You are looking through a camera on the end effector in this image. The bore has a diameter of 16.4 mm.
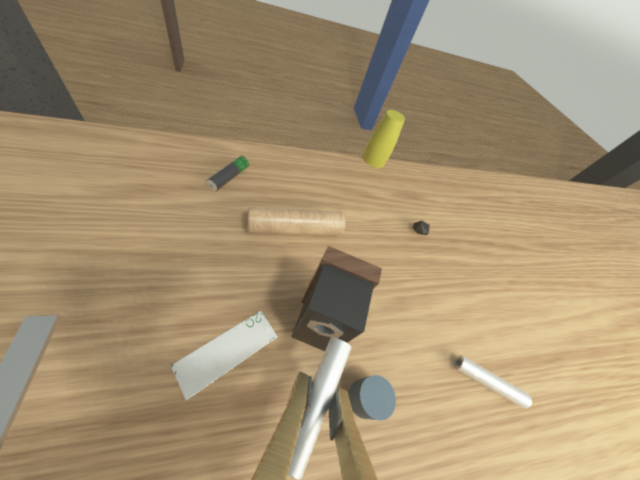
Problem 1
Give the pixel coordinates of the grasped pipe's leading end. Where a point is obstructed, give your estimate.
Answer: (341, 342)

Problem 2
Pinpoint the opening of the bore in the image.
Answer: (324, 329)

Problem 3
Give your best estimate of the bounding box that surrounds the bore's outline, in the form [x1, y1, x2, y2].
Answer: [314, 324, 334, 334]

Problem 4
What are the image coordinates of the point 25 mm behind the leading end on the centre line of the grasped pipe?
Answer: (326, 378)

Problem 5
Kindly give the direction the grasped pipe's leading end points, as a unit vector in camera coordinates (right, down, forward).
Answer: [0.43, -0.76, 0.48]

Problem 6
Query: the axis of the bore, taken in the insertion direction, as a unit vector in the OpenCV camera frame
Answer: [0.31, -0.74, 0.60]

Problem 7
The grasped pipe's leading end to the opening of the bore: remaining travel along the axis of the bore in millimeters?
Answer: 6.3 mm

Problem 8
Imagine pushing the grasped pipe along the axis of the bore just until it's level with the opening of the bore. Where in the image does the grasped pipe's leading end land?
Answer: (343, 334)

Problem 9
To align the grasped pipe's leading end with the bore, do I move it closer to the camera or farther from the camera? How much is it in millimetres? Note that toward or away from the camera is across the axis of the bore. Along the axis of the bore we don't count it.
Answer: Hard to tell from this view: somewhere between 0.0 mm and 10.0 mm farther. A closer look or another angle would help.

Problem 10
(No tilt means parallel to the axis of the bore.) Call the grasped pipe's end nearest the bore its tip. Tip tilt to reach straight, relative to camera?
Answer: 6° away from the camera.

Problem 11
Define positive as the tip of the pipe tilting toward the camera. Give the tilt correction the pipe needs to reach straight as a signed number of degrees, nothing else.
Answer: -6
